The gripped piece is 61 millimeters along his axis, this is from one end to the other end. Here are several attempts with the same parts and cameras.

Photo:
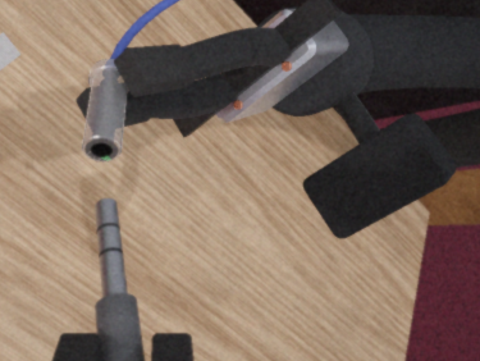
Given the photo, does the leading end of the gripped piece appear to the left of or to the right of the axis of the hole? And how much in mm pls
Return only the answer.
Right, 3 mm

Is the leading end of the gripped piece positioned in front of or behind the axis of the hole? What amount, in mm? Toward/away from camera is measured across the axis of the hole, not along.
In front, 1 mm

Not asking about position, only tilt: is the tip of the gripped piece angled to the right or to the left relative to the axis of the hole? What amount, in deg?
Left, 10°

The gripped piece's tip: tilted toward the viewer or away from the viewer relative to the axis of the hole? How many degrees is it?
Away, 2°

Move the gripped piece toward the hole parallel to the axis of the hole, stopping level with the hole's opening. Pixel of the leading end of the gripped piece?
(111, 148)

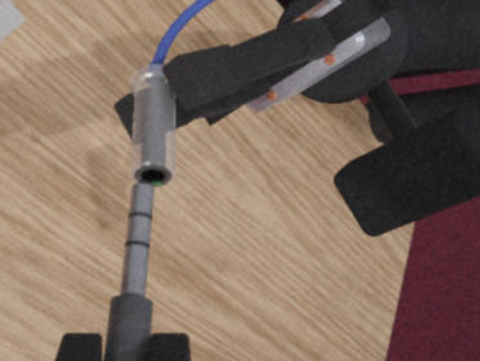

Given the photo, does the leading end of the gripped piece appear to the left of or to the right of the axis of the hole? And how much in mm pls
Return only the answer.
Left, 3 mm

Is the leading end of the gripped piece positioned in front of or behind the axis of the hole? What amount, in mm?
0 mm

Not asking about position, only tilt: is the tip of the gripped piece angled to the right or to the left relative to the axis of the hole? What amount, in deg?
Right, 3°

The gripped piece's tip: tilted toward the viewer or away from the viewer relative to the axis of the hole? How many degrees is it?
Toward, 5°

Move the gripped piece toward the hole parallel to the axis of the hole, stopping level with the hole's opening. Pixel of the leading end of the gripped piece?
(143, 176)

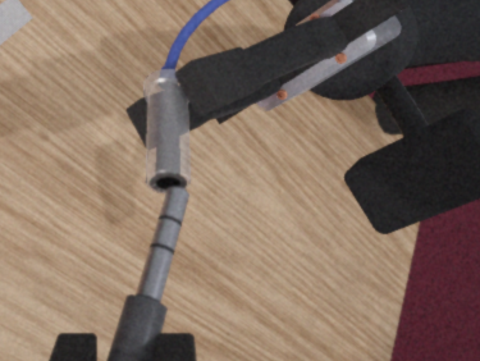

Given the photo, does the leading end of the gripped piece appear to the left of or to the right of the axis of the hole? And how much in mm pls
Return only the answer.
Right, 3 mm

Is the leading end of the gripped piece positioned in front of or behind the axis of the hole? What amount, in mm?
In front, 1 mm

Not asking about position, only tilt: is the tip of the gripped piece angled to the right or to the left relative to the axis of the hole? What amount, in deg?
Right, 16°

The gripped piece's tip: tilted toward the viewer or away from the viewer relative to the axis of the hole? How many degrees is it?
Toward, 5°

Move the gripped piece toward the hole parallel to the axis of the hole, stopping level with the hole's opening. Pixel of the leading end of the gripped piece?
(178, 181)

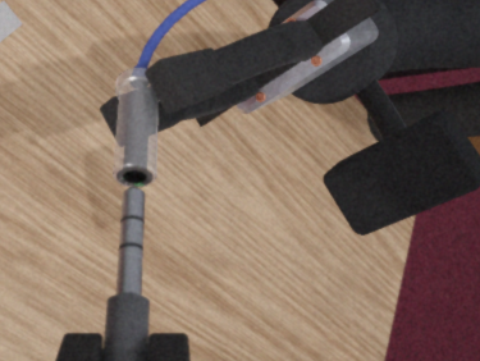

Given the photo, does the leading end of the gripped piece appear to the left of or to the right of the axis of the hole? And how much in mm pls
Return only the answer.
0 mm

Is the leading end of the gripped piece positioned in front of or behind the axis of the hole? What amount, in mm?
0 mm

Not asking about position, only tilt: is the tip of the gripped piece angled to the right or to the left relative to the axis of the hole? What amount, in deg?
0°

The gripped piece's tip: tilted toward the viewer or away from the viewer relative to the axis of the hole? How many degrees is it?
0°

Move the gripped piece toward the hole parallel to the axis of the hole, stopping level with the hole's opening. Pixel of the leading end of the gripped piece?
(134, 177)

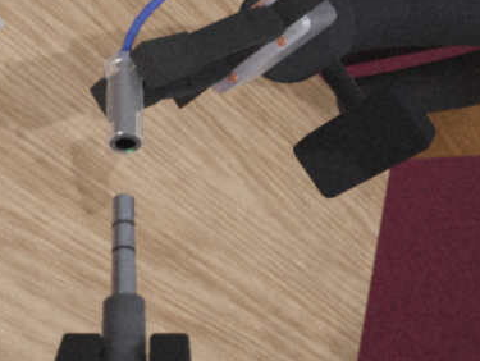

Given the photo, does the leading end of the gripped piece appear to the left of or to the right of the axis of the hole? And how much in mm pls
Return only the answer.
Left, 1 mm

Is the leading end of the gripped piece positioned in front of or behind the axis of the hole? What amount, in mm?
In front, 10 mm

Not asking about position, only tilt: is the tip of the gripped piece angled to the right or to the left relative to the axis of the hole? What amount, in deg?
0°

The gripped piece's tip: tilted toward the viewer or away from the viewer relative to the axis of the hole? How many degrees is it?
Away, 4°

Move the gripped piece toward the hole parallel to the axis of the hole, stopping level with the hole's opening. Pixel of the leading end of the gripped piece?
(122, 126)

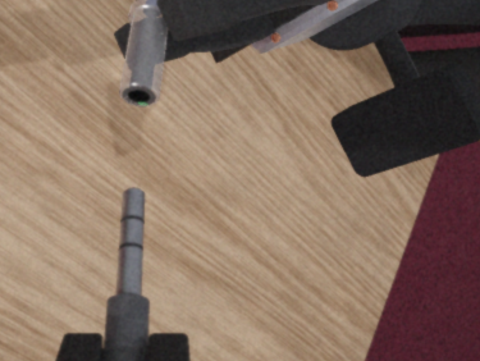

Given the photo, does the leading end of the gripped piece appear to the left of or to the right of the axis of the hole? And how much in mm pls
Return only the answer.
Right, 3 mm

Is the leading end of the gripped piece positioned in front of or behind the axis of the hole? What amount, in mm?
Behind, 3 mm

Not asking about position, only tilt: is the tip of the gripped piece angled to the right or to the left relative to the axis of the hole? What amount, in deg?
Left, 5°

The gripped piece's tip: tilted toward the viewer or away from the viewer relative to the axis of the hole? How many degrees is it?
Away, 6°

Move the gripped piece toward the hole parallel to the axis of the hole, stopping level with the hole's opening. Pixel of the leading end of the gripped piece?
(146, 103)
